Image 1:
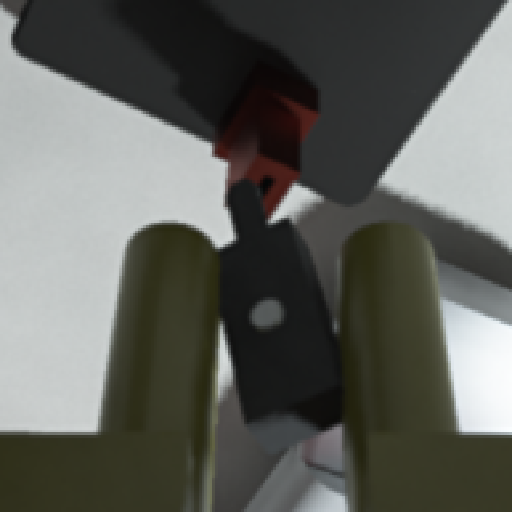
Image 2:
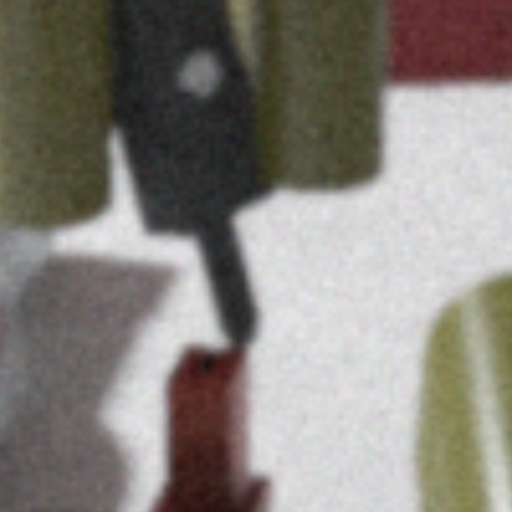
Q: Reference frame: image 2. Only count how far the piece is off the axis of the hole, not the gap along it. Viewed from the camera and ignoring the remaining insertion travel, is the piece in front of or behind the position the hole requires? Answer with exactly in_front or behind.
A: in_front
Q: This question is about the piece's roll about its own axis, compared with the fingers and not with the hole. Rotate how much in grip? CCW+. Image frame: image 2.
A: -24°
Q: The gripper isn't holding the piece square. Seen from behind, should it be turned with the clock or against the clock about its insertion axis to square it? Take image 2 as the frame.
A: It should be turned with the clock.
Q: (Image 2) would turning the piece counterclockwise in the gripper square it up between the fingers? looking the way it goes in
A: no
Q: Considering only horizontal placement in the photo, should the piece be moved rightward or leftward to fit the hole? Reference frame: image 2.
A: It should be moved leftward.
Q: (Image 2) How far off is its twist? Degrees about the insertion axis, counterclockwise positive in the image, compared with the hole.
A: -37
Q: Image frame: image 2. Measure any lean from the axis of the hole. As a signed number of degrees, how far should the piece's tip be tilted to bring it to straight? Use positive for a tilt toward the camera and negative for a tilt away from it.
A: -3°
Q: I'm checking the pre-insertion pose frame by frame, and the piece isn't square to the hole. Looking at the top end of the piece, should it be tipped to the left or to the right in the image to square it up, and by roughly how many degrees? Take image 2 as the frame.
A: To the right, about 14°
